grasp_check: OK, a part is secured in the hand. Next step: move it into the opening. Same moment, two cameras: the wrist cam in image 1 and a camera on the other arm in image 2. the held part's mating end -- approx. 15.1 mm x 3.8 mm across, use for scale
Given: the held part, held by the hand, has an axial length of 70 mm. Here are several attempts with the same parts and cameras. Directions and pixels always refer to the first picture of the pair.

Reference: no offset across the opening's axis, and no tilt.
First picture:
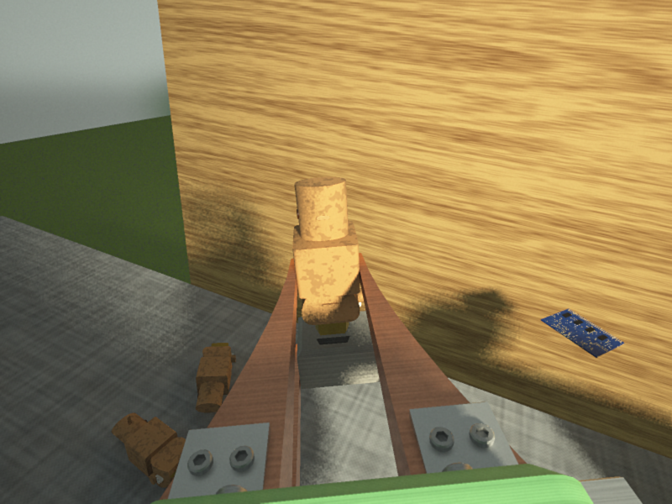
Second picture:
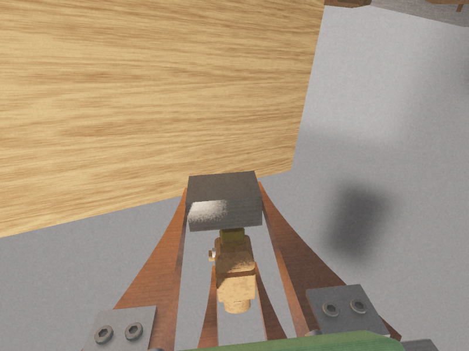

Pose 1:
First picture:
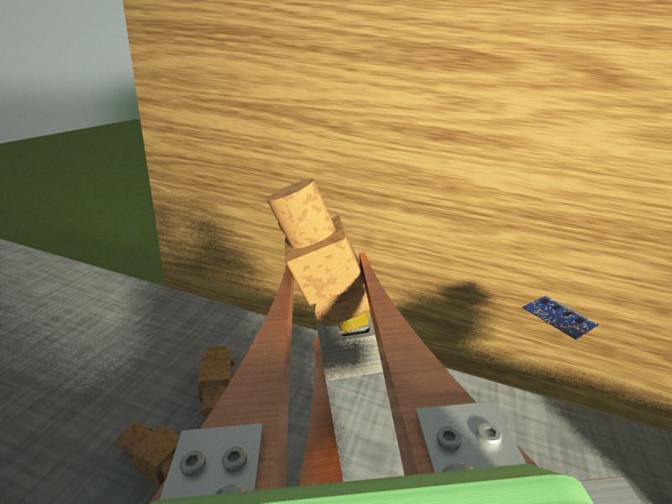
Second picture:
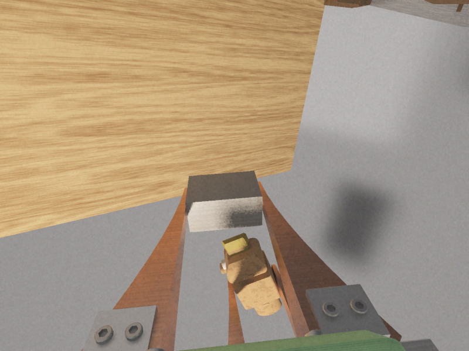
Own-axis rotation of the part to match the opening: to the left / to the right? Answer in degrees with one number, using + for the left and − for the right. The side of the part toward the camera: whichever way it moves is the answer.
-3
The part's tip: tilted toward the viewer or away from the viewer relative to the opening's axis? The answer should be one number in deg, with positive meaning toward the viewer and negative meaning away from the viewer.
-2
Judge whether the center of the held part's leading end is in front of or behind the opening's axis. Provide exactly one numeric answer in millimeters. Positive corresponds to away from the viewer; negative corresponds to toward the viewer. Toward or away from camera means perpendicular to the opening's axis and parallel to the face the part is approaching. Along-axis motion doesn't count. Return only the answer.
-4.9
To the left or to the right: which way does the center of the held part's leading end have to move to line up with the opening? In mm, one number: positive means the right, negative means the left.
-0.6
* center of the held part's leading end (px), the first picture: [356, 326]
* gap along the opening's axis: 7.3 mm
